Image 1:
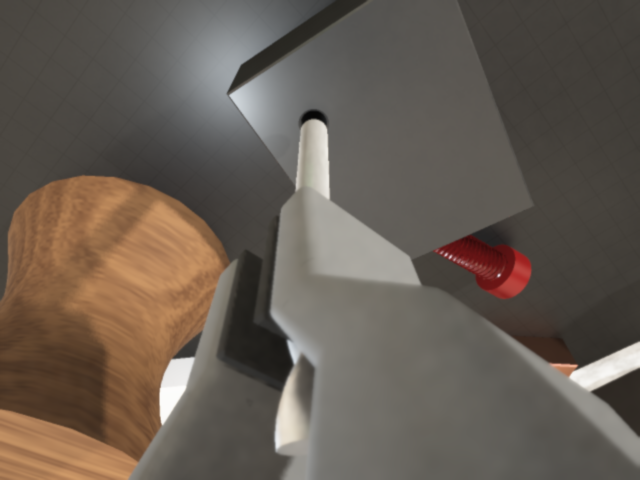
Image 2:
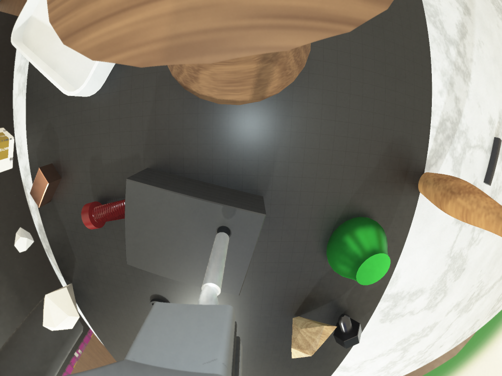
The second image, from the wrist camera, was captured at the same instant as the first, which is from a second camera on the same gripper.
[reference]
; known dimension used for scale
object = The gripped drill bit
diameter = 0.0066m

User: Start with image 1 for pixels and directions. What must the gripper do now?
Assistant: It's lined up and straight, so slide it straight in.
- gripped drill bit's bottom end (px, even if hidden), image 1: (313, 131)
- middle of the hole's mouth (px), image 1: (313, 123)
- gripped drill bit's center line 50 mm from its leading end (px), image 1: (310, 257)
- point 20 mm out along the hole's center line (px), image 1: (313, 158)
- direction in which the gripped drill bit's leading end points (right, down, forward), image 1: [0.00, -0.60, 0.80]
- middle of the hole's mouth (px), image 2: (223, 232)
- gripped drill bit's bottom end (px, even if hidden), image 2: (222, 237)
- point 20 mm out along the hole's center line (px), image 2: (218, 255)
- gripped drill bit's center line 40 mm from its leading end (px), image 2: (209, 299)
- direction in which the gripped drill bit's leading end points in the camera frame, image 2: [-0.01, -0.30, 0.96]
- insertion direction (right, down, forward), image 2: [0.00, -0.30, 0.95]
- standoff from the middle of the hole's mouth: 4.8 mm
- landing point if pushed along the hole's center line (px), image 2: (223, 232)
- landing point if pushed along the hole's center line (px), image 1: (314, 123)
